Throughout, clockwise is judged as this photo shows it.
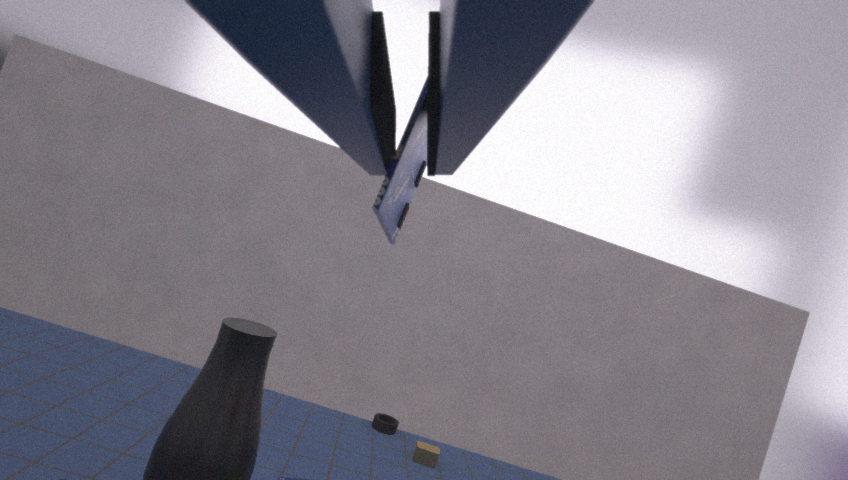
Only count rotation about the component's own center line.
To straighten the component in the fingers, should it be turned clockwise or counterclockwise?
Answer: Counterclockwise

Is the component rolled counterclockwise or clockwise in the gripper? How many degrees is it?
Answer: Clockwise, 22°
